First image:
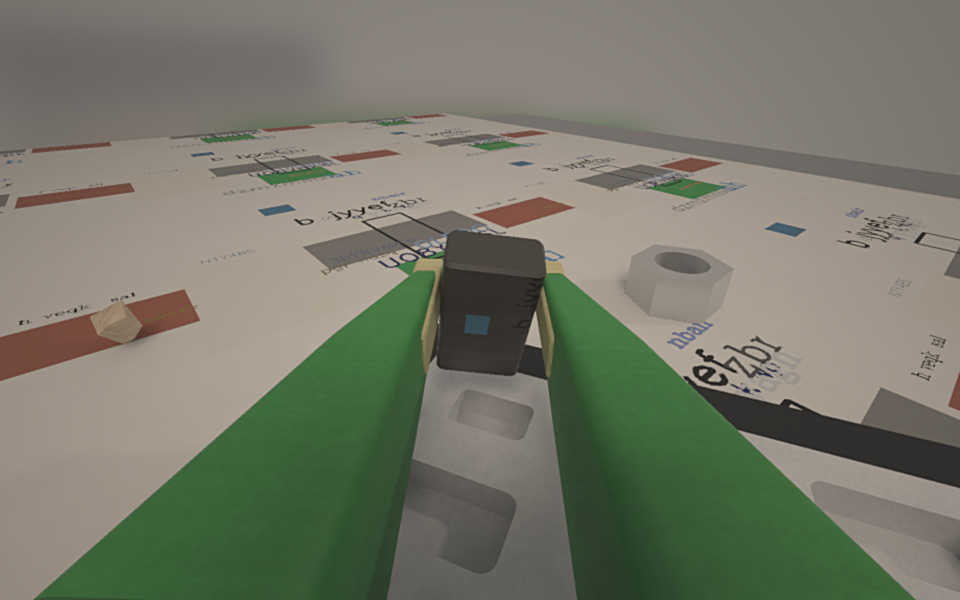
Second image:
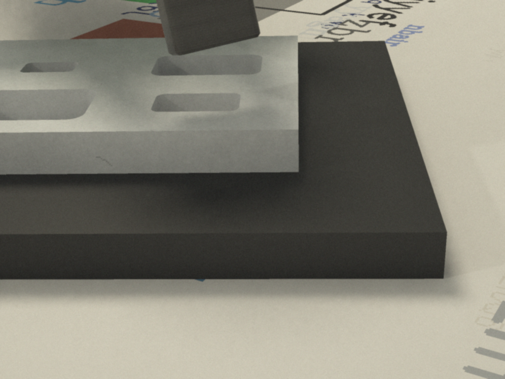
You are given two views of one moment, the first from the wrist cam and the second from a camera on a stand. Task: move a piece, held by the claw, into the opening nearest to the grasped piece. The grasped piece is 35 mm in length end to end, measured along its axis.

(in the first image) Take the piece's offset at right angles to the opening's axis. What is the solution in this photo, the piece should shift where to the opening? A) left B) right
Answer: B
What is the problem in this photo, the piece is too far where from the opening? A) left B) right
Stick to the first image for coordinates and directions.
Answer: A
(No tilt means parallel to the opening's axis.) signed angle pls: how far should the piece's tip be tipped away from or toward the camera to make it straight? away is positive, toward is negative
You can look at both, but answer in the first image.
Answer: -16°
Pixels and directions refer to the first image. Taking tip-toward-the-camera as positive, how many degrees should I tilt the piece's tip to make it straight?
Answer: 16 degrees
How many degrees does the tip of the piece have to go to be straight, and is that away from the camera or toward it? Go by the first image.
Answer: 16°, toward the camera
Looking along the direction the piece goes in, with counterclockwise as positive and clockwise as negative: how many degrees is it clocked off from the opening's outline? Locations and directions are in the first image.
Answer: 21°
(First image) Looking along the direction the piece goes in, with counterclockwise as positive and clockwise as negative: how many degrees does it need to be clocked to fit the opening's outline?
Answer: -21°
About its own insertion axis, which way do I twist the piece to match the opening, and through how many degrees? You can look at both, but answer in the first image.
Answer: Clockwise, through 21 degrees.
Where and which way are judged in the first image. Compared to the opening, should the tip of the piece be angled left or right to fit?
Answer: Right.
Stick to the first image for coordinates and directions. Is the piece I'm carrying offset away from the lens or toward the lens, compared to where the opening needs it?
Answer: It's offset away from the lens.
